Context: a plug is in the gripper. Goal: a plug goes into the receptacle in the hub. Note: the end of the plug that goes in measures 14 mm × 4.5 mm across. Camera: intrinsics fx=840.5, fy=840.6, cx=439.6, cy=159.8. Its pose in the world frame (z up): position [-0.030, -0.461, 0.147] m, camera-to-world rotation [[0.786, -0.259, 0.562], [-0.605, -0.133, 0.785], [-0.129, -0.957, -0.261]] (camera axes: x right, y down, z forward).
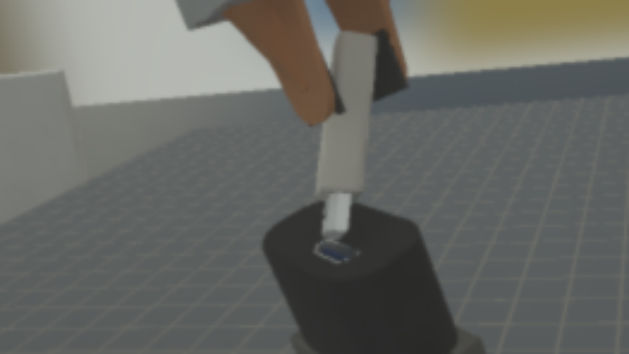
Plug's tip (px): [333, 235]
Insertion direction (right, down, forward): [0.30, 0.87, 0.38]
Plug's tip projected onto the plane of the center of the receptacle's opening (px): [340, 251]

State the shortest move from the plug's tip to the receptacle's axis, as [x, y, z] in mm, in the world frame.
[-0.5, 1.8, -0.1]

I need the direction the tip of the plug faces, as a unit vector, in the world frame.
[-0.44, -0.26, -0.86]

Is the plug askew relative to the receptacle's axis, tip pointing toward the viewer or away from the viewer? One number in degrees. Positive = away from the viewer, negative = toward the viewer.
-33.2

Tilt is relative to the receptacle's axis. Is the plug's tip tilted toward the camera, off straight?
Yes.

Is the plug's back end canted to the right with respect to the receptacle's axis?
Yes

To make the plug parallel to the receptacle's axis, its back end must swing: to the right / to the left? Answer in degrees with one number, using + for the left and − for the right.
28.6

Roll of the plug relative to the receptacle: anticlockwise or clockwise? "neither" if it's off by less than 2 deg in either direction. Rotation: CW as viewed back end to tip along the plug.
Clockwise

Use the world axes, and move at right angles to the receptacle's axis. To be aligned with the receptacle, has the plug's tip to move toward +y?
Yes

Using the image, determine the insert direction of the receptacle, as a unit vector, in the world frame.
[0.23, 0.00, -0.97]
